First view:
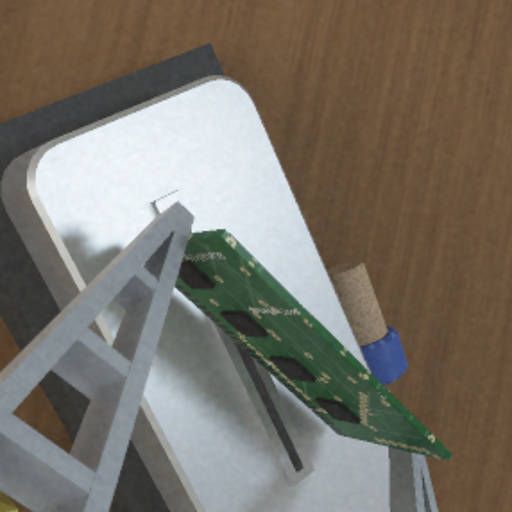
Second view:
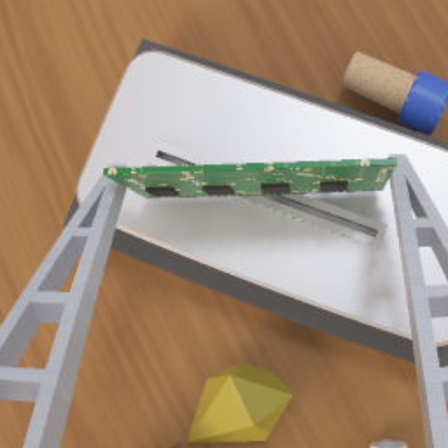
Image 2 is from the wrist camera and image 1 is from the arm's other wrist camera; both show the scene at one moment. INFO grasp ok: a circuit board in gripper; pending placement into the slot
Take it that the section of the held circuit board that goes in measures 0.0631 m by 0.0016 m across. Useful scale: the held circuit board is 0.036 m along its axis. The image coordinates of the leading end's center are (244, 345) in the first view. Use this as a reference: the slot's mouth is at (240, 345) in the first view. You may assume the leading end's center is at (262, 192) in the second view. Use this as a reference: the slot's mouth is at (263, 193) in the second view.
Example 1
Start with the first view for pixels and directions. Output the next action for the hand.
Turn the circuit board 22° clockwise, as seen from its tail end. Then slide it straight in.
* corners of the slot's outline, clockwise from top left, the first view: (170, 210), (179, 205), (303, 465), (295, 470)
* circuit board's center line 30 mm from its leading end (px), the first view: (327, 354)
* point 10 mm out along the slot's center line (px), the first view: (265, 347)
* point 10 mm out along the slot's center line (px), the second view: (260, 187)
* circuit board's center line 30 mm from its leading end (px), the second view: (249, 172)
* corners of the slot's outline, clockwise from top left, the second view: (160, 150), (376, 229), (373, 236), (157, 157)
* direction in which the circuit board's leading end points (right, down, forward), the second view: [0.03, 0.23, 0.97]
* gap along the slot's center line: 2.0 mm
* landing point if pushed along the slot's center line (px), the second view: (263, 193)
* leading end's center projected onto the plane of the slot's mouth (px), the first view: (239, 345)
